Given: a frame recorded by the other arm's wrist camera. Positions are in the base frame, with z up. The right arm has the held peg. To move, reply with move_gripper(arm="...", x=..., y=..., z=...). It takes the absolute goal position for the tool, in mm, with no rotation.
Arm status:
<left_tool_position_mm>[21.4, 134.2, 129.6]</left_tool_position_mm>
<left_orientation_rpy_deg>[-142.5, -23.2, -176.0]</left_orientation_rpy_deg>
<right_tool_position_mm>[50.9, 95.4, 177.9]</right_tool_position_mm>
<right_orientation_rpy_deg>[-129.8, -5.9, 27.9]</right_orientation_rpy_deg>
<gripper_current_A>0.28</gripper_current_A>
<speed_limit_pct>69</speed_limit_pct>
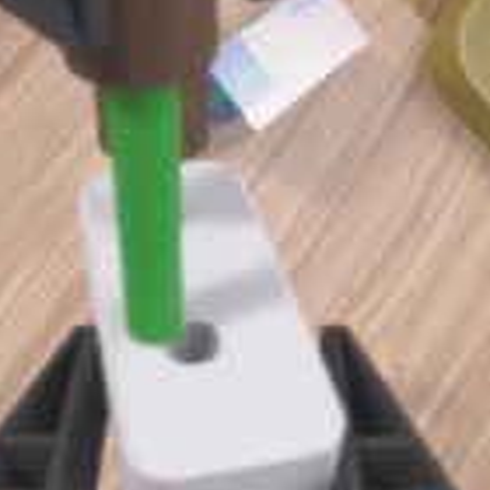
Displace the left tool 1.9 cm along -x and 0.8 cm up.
move_gripper(arm="left", x=2.4, y=134.2, z=137.6)
